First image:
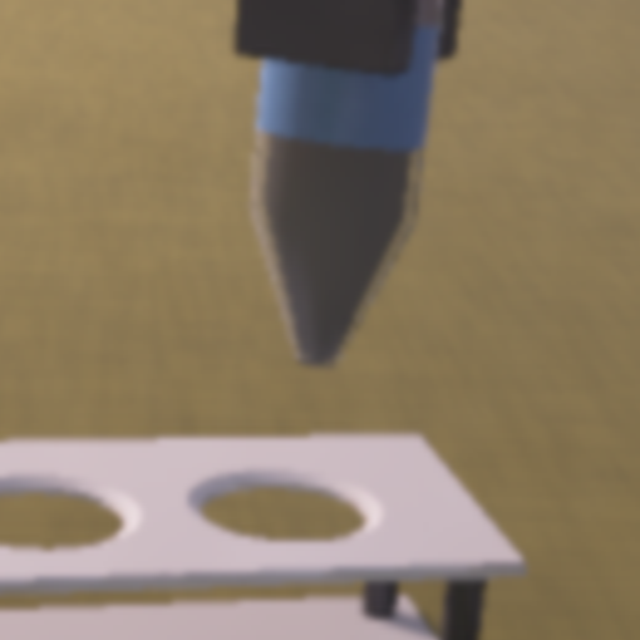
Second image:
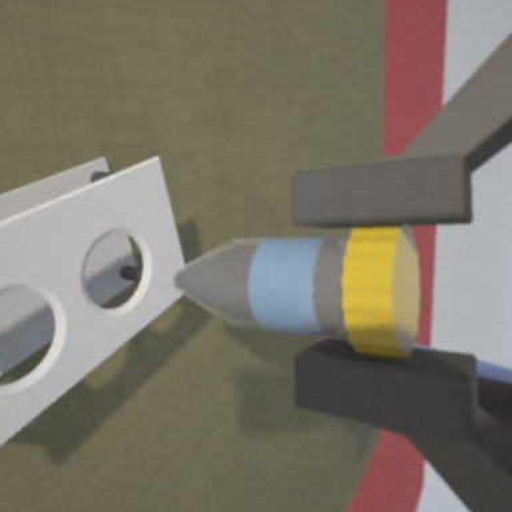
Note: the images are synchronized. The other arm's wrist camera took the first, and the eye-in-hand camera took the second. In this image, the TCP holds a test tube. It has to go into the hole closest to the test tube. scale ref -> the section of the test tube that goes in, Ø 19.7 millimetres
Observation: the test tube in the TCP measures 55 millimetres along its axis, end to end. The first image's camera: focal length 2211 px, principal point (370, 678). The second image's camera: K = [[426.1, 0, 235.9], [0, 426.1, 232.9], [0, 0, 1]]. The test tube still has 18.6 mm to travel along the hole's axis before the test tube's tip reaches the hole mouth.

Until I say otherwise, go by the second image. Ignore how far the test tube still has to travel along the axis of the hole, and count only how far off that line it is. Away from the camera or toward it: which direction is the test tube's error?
Away from the camera.

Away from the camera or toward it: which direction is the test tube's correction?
Toward the camera.

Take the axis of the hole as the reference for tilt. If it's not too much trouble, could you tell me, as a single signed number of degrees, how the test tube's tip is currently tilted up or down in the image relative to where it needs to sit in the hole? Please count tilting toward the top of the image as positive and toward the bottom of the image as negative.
-7°

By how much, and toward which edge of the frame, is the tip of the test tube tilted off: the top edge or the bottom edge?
7° toward the bottom edge

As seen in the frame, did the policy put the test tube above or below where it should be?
Above

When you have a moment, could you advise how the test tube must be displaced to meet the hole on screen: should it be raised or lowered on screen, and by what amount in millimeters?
Lowered, 1.0 mm

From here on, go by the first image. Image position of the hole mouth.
(285, 505)

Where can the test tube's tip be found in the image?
(317, 362)

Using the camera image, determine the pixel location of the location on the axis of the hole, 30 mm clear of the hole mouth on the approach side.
(300, 268)

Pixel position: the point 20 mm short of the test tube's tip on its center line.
(335, 195)

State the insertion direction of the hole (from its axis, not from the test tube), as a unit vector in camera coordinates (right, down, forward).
[-0.08, 0.90, 0.43]

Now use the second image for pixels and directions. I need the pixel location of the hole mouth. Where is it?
(119, 271)

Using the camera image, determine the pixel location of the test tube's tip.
(177, 279)

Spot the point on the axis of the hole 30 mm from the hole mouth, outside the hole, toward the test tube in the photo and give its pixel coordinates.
(207, 289)

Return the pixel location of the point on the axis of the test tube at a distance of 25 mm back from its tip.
(264, 283)

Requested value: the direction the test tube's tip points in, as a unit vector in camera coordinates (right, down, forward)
[-0.84, 0.03, 0.54]

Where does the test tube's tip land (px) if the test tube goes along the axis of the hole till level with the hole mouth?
(127, 269)

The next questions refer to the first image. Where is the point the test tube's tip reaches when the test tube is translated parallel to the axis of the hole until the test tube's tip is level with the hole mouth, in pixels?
(306, 506)

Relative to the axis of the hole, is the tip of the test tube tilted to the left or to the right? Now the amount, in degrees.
2° left

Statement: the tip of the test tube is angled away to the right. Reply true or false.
false
